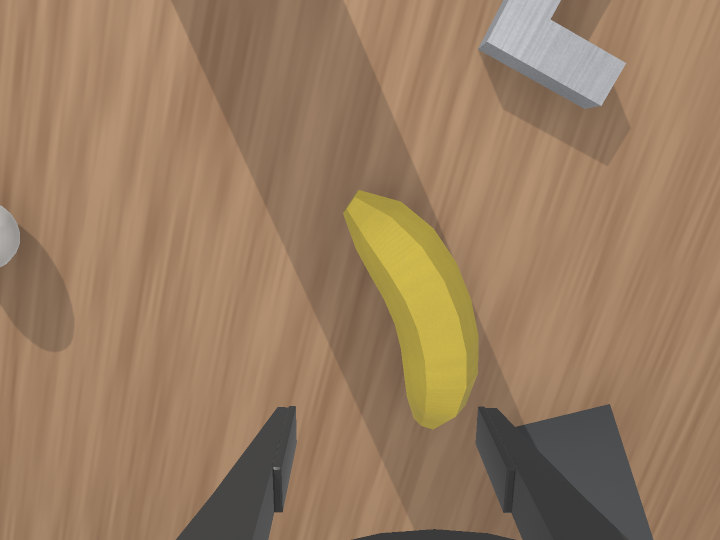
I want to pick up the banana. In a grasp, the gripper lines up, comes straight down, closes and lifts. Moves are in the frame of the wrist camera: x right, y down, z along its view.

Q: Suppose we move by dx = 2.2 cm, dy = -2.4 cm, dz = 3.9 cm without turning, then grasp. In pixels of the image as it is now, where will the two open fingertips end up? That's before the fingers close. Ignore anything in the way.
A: (365, 333) and (509, 333)

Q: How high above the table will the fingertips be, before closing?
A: 2.8 cm

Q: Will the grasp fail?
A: Yes
